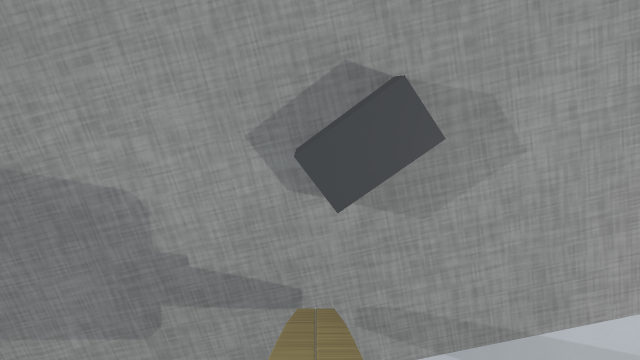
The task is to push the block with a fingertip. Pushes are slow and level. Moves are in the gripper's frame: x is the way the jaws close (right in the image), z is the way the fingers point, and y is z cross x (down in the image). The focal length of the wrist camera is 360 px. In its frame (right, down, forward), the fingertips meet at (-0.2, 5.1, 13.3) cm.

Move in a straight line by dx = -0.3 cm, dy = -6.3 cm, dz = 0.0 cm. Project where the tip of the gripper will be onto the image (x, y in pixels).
(306, 147)

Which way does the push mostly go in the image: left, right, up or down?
up

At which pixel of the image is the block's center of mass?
(366, 144)

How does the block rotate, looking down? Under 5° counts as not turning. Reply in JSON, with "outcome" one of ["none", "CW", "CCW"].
{"outcome": "CW"}
